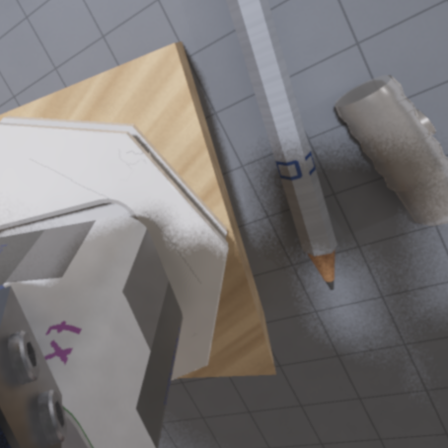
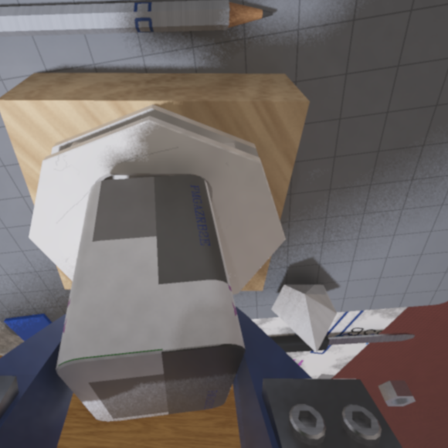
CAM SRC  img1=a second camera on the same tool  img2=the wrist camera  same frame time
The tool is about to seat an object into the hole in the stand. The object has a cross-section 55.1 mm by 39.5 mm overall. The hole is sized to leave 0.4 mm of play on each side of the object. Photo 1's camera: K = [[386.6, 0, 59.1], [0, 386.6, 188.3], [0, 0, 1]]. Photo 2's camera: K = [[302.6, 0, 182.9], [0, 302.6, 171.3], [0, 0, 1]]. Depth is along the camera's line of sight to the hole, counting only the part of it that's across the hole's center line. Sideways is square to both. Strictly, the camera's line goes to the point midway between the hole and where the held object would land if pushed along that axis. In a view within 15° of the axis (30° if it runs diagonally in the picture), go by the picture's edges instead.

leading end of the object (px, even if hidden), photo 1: [78, 281]
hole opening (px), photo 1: [63, 276]
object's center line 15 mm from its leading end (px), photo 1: [59, 317]
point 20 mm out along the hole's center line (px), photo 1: [40, 315]
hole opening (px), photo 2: [155, 233]
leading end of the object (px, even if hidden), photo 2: [153, 229]
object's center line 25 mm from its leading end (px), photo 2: [155, 291]
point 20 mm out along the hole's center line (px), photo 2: [151, 274]
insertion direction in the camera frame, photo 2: [0.01, -0.57, 0.82]
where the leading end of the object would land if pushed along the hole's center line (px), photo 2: [154, 220]
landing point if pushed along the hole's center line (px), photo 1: [83, 272]
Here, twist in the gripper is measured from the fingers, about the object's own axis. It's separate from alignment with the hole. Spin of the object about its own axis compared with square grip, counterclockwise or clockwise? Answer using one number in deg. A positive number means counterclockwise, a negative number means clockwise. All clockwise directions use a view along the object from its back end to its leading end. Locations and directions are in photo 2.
0
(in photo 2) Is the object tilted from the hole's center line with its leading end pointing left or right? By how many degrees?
7° left
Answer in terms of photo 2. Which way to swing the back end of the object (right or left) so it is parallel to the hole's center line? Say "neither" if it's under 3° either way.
left
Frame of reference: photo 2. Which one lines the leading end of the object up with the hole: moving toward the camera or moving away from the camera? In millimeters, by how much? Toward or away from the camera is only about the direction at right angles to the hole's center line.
7.2 mm away
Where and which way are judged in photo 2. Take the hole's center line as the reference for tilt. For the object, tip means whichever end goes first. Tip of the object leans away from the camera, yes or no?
No
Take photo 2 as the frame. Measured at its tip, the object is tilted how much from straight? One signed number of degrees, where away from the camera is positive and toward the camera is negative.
-6°
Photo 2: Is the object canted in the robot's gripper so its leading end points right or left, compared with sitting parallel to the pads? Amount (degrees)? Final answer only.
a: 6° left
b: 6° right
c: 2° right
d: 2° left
a
